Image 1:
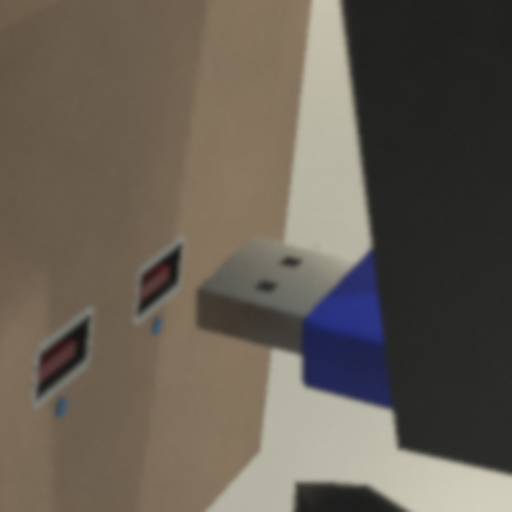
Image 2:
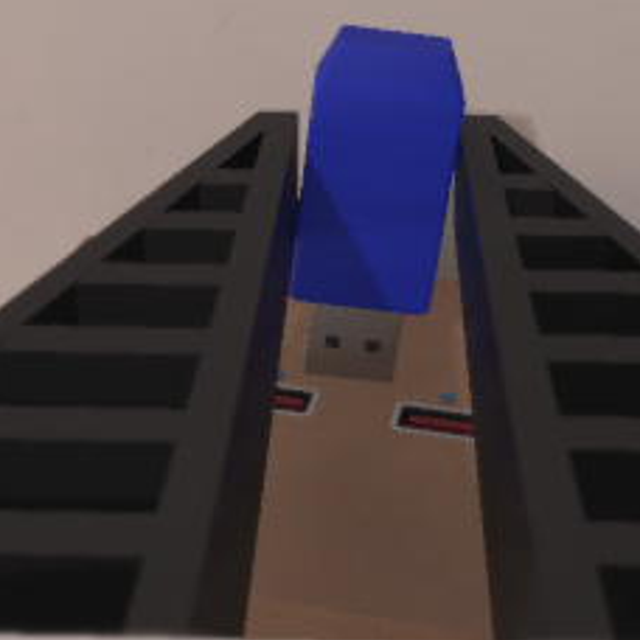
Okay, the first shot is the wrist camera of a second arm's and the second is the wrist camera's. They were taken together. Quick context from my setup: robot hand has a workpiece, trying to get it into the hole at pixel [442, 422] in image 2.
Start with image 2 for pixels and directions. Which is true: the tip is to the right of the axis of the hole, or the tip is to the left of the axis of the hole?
left
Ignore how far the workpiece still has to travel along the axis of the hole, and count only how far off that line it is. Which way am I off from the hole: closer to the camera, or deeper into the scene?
Closer to the camera.
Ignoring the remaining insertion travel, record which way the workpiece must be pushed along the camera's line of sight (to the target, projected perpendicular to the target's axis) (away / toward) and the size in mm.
Away, 4.0 mm
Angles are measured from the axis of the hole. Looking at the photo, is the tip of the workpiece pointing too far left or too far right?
It's pointing too far left.
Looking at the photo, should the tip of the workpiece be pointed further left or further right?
It should be pointed further right.
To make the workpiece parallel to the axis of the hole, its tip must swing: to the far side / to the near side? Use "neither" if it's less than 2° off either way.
neither
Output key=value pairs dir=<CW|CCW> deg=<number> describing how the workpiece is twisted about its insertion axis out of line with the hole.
dir=CCW deg=11
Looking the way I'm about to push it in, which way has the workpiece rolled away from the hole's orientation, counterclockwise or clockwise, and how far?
Counterclockwise, 11°.
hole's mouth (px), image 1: (63, 356)
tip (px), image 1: (223, 281)
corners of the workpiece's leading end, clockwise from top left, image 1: (194, 288), (252, 234), (251, 274), (194, 329)
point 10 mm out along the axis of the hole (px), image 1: (162, 379)
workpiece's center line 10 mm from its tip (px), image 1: (320, 305)
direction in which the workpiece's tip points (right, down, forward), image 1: [-0.82, -0.24, 0.52]
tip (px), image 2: (347, 369)
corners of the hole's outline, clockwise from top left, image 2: (402, 405), (488, 417), (484, 439), (395, 426)
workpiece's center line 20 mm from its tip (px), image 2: (366, 240)
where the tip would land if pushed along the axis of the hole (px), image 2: (347, 437)
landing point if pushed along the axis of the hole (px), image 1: (117, 259)
